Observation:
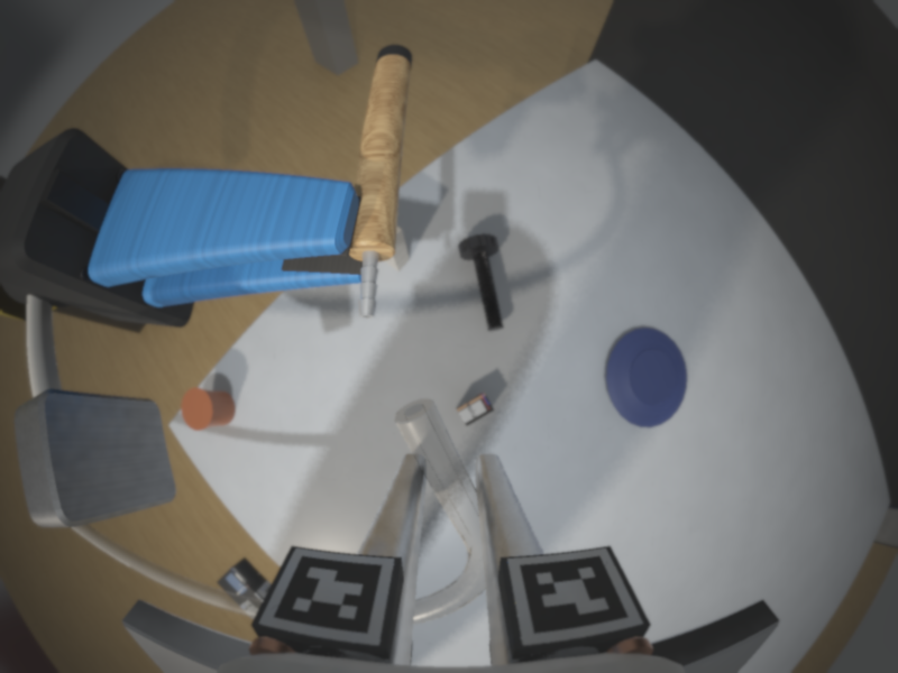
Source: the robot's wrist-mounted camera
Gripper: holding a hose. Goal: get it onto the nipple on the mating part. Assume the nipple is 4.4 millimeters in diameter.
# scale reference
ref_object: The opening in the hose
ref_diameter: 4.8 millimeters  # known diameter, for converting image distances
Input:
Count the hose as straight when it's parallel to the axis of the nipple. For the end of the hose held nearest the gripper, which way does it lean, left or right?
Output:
right
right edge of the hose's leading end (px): (433, 401)
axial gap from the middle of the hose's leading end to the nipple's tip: 21.4 mm
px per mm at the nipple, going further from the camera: 1.0
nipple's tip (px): (366, 316)
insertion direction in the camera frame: [0.00, -0.99, 0.16]
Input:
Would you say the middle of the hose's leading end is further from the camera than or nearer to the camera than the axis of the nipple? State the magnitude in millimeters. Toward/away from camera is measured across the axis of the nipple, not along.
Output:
nearer, 2.0 mm
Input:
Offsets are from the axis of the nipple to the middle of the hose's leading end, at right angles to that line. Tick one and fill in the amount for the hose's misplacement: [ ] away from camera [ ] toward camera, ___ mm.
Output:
Toward camera, 2.0 mm
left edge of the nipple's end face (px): (359, 316)
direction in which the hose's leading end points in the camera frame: [-0.37, -0.88, -0.30]
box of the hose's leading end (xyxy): [393, 397, 433, 422]
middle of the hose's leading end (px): (413, 409)
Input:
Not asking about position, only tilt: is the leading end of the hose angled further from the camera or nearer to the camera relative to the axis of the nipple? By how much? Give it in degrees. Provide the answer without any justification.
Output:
nearer, 24 degrees
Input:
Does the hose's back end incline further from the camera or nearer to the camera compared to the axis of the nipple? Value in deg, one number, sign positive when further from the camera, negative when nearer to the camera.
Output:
24
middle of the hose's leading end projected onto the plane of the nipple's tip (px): (414, 316)
